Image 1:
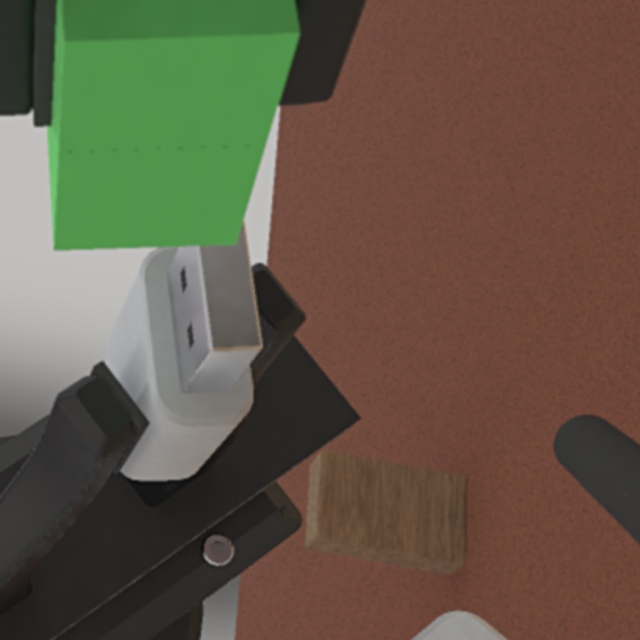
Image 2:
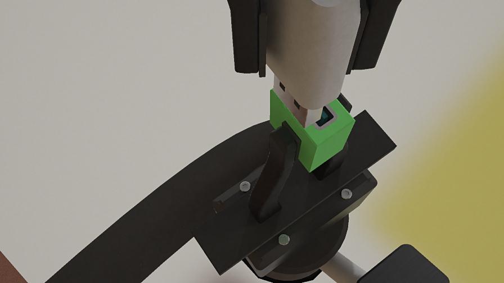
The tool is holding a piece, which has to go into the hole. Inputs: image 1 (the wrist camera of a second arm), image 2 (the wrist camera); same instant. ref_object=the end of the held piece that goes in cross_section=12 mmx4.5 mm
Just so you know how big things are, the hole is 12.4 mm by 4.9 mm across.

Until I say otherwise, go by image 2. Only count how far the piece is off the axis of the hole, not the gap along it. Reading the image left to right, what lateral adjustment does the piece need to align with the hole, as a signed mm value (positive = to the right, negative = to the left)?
+3.7 mm

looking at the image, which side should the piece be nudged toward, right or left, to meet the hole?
right

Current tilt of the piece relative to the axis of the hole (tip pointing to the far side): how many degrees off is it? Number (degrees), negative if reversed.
-7

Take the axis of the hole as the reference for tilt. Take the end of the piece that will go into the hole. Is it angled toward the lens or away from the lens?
Toward the lens

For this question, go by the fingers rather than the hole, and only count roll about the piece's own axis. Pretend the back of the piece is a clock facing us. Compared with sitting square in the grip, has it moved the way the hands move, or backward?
It has moved backward, 31°.

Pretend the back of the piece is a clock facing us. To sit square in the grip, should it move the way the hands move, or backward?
It should move the way the hands move, 31°.

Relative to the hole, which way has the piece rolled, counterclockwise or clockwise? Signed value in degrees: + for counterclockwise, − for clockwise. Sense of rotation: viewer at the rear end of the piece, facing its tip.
-2

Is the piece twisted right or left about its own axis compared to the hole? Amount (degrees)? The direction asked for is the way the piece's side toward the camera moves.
Left, 2°

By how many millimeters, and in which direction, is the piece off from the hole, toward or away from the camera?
8.9 mm toward the camera

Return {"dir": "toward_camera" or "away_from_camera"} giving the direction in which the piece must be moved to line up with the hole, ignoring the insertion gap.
{"dir": "away_from_camera"}
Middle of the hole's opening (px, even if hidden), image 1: (133, 129)
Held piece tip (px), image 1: (227, 282)
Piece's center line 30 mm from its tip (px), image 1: (160, 389)
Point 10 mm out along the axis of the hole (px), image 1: (123, 199)
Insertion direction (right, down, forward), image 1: [-0.04, -0.44, -0.90]
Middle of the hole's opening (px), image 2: (312, 104)
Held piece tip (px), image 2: (296, 104)
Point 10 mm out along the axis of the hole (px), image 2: (315, 87)
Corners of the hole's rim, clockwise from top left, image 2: (290, 92), (305, 82), (334, 117), (319, 127)
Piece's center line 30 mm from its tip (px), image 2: (308, 11)
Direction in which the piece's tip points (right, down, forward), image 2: [0.02, 0.45, 0.89]
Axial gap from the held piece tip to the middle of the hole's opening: 18.5 mm
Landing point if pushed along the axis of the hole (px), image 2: (292, 133)
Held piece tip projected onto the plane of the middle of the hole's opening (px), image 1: (263, 164)

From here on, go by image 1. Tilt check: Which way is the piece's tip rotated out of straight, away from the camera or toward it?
The tip is rotated 4° toward the camera.

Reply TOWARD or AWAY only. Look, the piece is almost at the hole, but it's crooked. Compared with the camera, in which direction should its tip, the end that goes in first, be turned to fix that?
AWAY
